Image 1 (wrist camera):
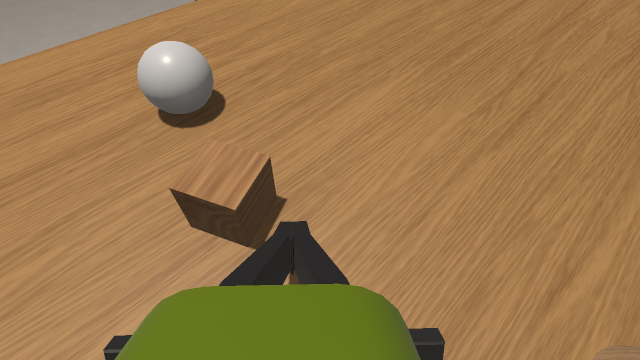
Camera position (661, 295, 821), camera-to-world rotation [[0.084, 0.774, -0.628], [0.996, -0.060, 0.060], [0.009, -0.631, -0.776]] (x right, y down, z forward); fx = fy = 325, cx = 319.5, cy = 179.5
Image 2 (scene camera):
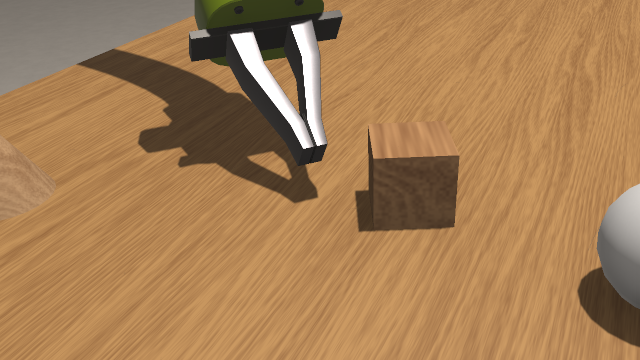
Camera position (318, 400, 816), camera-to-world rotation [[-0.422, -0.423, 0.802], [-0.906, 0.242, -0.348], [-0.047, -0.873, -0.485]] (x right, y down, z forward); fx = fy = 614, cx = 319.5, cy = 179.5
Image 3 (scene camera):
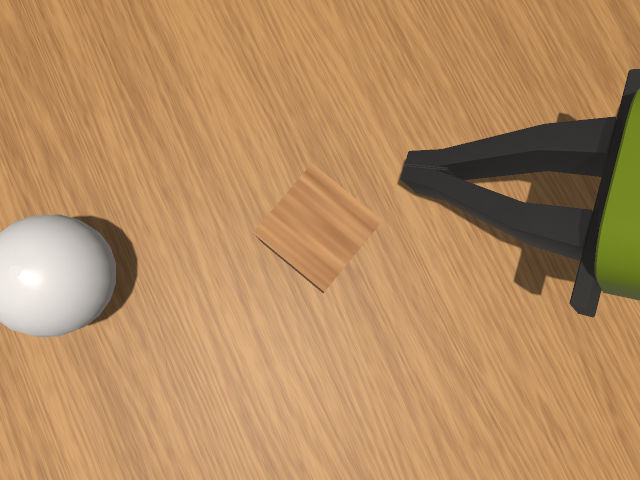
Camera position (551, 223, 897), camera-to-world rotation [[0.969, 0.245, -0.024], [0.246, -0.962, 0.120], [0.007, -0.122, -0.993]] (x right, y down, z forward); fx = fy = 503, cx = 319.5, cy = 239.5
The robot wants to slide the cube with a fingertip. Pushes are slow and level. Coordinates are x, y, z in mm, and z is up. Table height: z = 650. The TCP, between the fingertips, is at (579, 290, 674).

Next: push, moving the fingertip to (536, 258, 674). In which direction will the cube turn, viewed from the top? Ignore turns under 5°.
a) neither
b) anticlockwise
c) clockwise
b

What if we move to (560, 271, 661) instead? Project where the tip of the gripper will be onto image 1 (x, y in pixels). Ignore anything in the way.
(262, 222)

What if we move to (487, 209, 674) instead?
(169, 125)

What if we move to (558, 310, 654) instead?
(327, 221)
